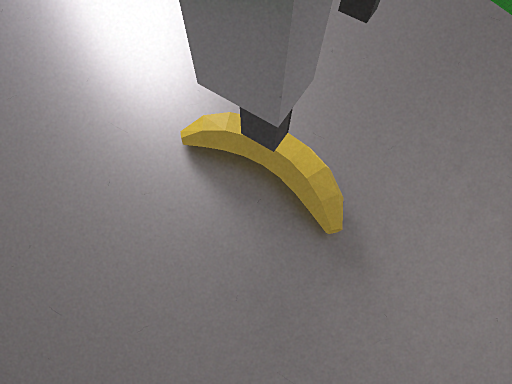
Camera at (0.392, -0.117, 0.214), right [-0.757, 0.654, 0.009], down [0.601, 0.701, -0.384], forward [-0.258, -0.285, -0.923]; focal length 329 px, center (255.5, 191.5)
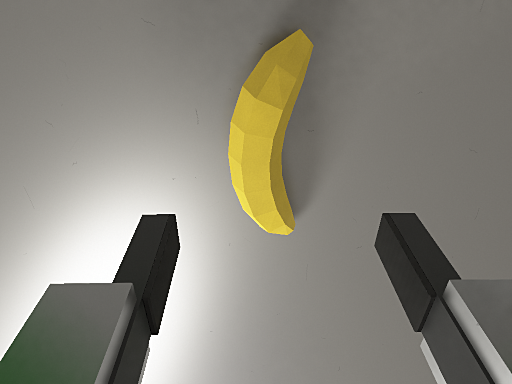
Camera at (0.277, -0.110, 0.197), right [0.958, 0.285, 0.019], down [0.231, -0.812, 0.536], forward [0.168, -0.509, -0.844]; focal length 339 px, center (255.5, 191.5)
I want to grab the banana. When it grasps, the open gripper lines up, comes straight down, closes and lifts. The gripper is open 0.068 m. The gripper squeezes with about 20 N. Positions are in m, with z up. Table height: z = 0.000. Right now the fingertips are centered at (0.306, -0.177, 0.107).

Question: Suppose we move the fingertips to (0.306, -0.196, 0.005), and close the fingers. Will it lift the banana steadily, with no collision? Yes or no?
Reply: Yes
